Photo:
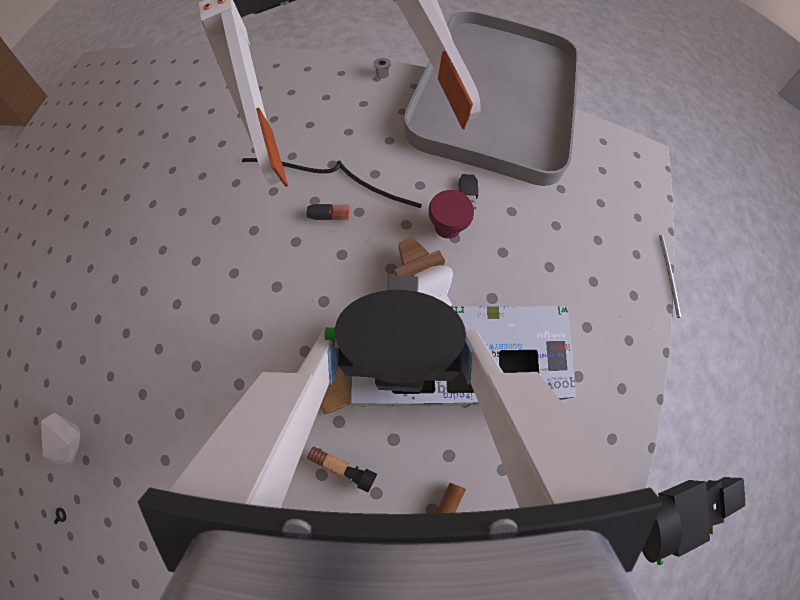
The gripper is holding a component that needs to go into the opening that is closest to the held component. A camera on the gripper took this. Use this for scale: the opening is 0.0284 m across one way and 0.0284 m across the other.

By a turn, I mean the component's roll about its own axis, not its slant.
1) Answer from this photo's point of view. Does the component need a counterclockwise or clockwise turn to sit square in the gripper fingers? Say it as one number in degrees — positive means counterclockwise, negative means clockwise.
+3
